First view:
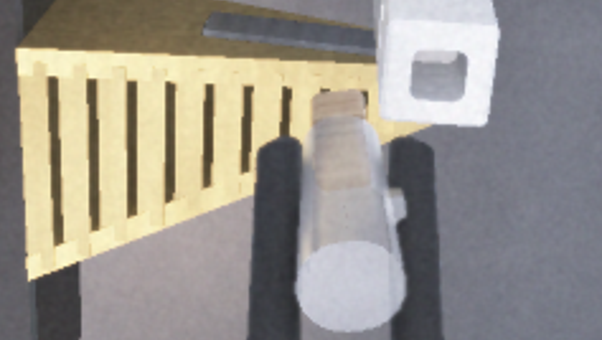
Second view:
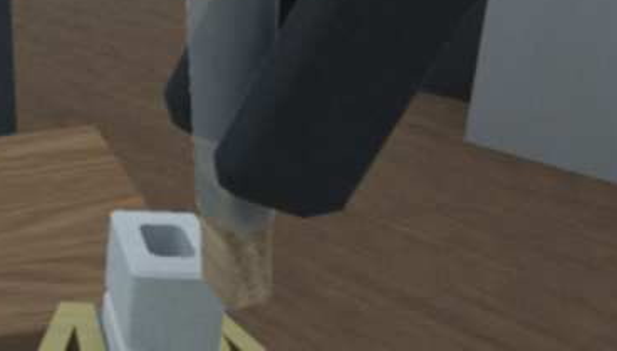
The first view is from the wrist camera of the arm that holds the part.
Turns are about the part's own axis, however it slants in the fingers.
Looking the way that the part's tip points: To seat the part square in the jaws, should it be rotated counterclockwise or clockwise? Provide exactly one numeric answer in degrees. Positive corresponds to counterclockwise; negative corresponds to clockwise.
-6.5
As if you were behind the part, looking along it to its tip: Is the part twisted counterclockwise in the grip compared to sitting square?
yes
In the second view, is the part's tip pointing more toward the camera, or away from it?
away
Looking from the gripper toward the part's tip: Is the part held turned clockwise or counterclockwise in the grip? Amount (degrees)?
counterclockwise, 6.5 degrees
